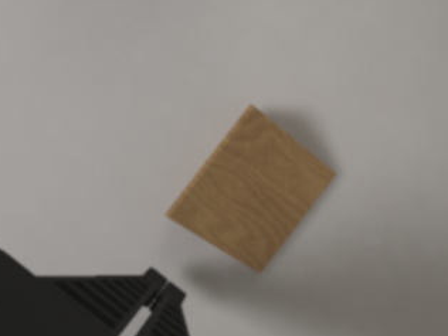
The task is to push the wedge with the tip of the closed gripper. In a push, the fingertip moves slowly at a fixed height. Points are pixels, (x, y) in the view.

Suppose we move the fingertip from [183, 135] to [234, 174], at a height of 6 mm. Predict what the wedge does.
It slides along with almost no turn.
